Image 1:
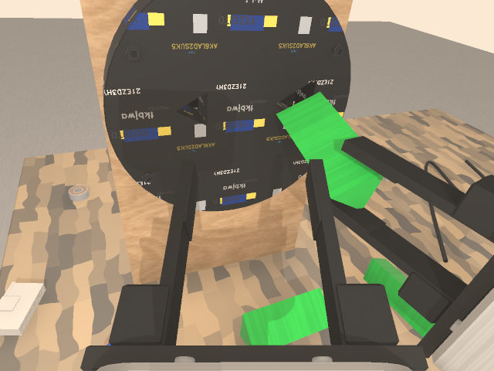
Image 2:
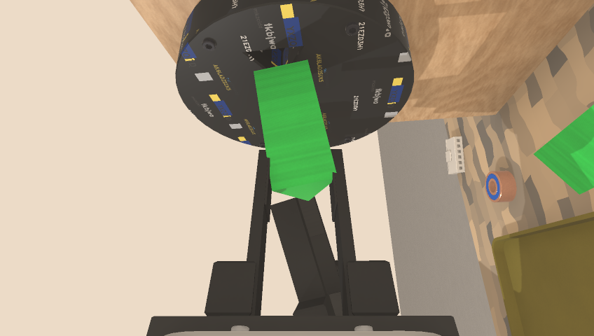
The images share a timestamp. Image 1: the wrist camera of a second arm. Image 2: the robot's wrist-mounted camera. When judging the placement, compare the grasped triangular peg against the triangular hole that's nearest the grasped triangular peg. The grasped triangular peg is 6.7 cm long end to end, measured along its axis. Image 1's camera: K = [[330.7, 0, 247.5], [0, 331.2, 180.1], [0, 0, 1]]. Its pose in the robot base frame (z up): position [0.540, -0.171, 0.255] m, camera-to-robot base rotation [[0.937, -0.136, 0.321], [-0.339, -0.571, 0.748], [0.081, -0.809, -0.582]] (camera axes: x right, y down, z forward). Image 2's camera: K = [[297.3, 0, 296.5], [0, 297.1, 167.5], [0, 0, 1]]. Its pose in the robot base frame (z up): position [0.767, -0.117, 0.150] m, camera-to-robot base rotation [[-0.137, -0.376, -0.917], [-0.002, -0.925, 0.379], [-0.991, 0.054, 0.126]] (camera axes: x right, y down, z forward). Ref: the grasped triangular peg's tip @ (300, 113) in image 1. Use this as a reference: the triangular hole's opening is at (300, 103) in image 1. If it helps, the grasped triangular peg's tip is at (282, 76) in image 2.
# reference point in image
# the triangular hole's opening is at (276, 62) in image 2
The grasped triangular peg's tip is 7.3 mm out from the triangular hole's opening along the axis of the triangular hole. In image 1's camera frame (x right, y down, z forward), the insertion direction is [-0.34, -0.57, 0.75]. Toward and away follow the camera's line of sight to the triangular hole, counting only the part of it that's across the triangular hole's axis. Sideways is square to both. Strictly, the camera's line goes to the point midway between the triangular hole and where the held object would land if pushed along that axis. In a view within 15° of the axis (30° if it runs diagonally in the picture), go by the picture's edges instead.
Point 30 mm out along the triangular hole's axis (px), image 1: (325, 124)
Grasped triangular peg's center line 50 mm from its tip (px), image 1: (342, 170)
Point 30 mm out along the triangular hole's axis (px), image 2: (275, 109)
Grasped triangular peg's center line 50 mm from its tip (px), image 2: (299, 158)
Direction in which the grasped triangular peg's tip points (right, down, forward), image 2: [-0.18, -0.90, 0.40]
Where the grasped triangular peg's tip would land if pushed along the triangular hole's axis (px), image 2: (283, 65)
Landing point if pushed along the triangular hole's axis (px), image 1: (295, 108)
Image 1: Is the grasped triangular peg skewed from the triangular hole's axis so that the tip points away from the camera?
No
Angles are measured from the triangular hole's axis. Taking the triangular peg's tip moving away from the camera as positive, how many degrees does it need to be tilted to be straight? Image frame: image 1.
7°
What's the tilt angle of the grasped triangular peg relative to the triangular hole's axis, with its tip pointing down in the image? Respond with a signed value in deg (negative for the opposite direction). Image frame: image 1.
-8
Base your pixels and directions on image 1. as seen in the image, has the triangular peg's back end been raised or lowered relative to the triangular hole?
it's been lowered.
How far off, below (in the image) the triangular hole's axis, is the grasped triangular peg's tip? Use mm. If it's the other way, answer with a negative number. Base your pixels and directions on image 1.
+4
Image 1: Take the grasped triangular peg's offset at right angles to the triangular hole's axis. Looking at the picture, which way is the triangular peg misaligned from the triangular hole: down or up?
Down
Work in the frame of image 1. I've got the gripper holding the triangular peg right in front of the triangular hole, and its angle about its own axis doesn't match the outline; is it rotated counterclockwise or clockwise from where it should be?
It's rotated 2° clockwise from where it should be.
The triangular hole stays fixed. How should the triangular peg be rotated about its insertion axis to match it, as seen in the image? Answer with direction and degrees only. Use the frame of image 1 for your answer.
counterclockwise 2 degrees
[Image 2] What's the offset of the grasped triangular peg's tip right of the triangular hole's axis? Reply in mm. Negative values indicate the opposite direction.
+4
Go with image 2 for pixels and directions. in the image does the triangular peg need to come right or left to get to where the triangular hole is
left
